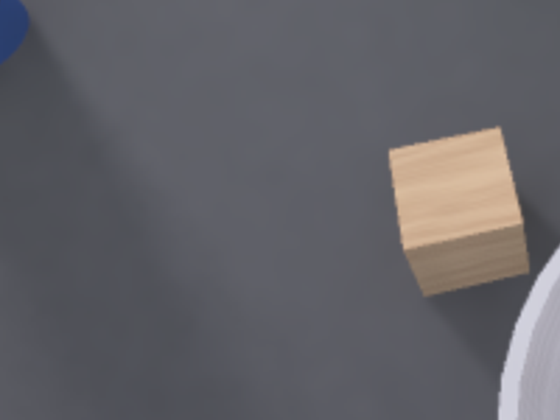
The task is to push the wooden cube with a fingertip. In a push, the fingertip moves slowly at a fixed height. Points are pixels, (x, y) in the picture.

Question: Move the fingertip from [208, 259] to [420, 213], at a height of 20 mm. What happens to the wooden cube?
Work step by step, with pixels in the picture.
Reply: In the picture, it goes mostly right.
The center of mass is at [461, 213]. Projected to the push's height, it's at [458, 203].
The push's line passes through the center of mass.
Pushing right, through the center of mass, slides it with almost no turn.
Answer: It slides along with almost no turn.
